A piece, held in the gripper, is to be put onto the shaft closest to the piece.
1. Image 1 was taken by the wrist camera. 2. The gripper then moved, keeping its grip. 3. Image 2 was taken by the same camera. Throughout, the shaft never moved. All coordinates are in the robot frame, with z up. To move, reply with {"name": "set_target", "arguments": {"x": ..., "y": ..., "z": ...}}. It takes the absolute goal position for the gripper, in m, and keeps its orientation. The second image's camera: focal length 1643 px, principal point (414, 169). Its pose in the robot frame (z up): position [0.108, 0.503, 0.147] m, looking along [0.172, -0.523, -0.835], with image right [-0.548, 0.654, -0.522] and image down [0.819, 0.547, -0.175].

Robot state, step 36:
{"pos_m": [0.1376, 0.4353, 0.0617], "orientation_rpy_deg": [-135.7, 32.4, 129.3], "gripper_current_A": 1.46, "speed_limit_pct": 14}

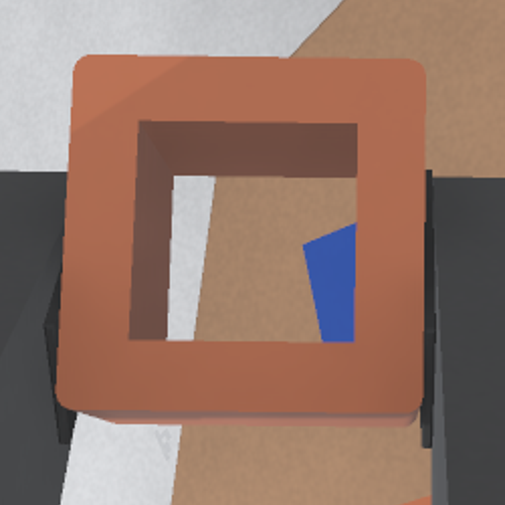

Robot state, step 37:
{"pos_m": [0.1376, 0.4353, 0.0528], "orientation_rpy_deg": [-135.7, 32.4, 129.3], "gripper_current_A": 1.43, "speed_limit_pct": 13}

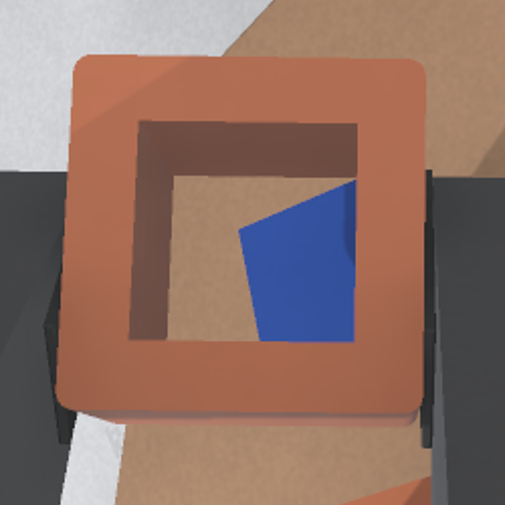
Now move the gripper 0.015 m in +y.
{"name": "set_target", "arguments": {"x": 0.1376, "y": 0.4503, "z": 0.0528}}
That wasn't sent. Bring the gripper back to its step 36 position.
{"name": "set_target", "arguments": {"x": 0.1376, "y": 0.4353, "z": 0.0617}}
